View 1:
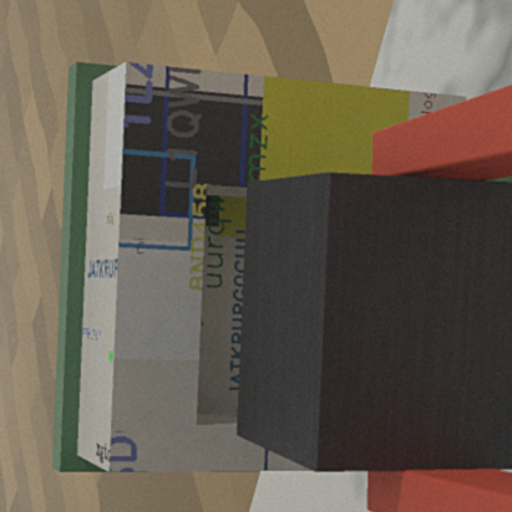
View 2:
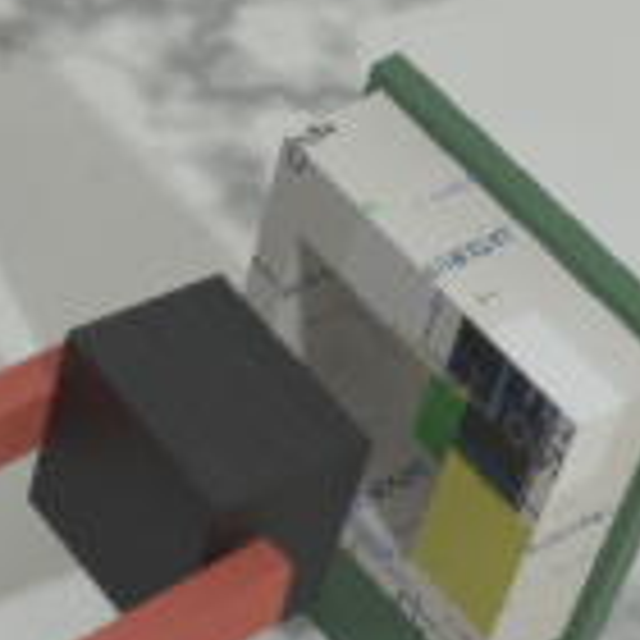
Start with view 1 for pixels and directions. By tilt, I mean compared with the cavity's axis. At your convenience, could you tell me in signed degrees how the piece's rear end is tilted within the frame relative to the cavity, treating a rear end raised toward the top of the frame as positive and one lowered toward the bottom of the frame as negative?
-2°
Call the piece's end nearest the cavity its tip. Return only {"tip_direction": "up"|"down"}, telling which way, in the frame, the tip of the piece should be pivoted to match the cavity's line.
{"tip_direction": "down"}
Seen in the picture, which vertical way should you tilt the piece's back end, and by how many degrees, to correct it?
Up, 2°
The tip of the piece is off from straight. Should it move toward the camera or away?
toward
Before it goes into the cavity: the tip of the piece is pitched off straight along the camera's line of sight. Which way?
Away from the lens
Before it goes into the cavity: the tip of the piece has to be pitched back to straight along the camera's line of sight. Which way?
Toward the lens
